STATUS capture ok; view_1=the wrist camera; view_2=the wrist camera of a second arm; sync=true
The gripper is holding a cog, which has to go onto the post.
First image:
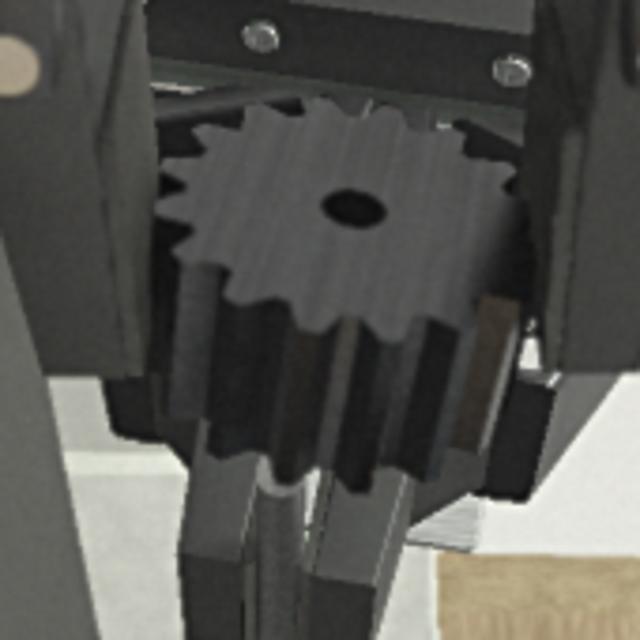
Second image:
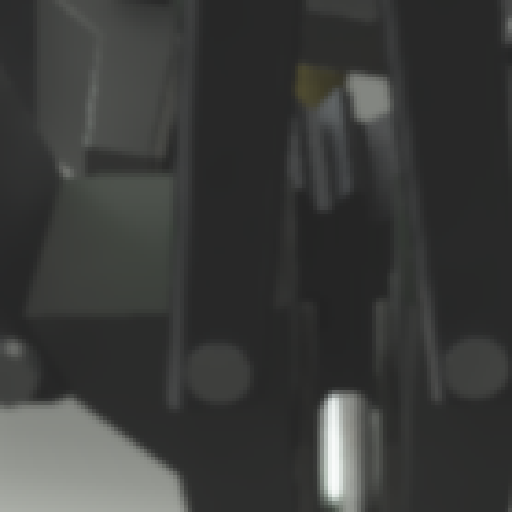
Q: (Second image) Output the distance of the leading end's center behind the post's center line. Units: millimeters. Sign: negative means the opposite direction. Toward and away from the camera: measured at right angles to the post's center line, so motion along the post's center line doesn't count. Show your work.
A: Leading end at [309, 315], post at [348, 416]
Gap along the axis ≈ 20.5 mm
Pushed straight on, it lands at [307, 419]
Its miss has a component of 3.7 px away from the viewer
Scale that way ≈ 8.37 px/mm
Offset = 3.7 / 8.37 = 0.4 mm
=> 0.4
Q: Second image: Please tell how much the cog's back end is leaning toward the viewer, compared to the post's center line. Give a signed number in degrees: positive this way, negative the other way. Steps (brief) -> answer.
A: Leading end at [309, 315]
10 mm back along its center line: [303, 256]
If it were straight, that would be at [309, 271]
The difference has a component of 15.9 px toward the viewer
At about 7.97 px/mm, that's 15.9 / 7.97 = 2.0 mm
Its back end leans asin(2.0 / 10) = 12° that way, so its leading end points away from the viewer
=> 12
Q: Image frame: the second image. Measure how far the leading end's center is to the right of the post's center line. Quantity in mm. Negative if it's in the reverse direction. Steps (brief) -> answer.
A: Leading end at [309, 315], post at [348, 416]
Gap along the axis ≈ 20.5 mm
Pushed straight on, it lands at [307, 419]
Its miss has a component of 40.5 px to the left
Scale that way ≈ 9.88 px/mm
Offset = 40.5 / 9.88 = 4.1 mm
=> -4.1
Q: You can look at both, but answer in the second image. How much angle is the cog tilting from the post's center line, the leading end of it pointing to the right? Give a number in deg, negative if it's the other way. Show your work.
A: Leading end at [309, 315]
10 mm back along its center line: [303, 256]
If it were straight, that would be at [309, 271]
The difference has a component of 6.4 px to the left
At about 8.71 px/mm, that's 6.4 / 8.71 = 0.7 mm
Its back end leans asin(0.7 / 10) = 4° that way, so its leading end points to the right
=> 4
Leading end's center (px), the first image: [326, 360]
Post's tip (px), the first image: [281, 474]
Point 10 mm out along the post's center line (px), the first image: [282, 417]
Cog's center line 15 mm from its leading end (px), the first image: [350, 230]
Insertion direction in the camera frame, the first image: [-0.02, 0.61, 0.79]
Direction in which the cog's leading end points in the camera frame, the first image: [-0.12, 0.74, 0.66]
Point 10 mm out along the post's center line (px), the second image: [347, 363]
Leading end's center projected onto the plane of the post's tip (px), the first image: [320, 483]
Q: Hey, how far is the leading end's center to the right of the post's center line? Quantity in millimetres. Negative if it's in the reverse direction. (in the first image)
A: 4.0
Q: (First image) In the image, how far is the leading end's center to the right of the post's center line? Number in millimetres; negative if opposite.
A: 4.0
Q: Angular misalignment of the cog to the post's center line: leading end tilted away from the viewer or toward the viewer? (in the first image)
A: Toward
